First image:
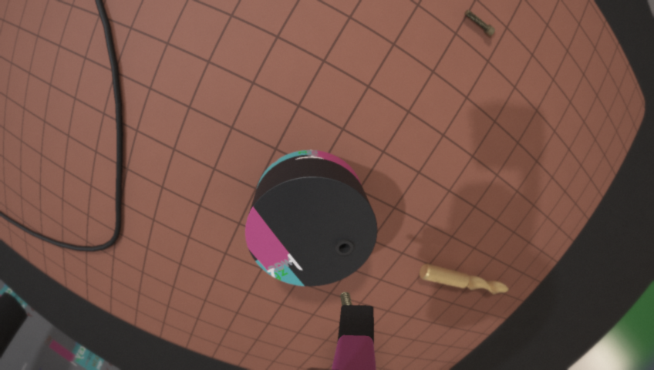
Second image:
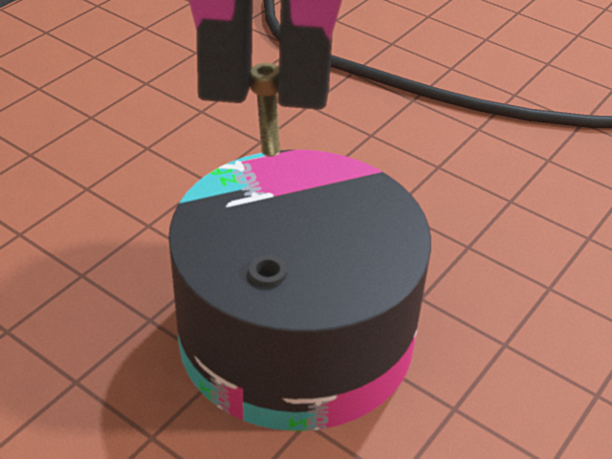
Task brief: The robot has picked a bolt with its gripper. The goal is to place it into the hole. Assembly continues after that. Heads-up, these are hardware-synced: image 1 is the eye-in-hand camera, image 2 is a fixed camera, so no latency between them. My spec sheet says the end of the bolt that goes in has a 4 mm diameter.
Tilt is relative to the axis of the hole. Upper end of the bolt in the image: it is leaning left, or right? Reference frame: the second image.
left

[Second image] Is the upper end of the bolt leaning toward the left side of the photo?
Yes

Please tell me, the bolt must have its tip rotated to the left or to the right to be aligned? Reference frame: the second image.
To the left.

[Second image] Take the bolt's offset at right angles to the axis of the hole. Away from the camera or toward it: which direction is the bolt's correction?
Toward the camera.

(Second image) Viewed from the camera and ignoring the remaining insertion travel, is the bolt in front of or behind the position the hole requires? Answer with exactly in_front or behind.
behind
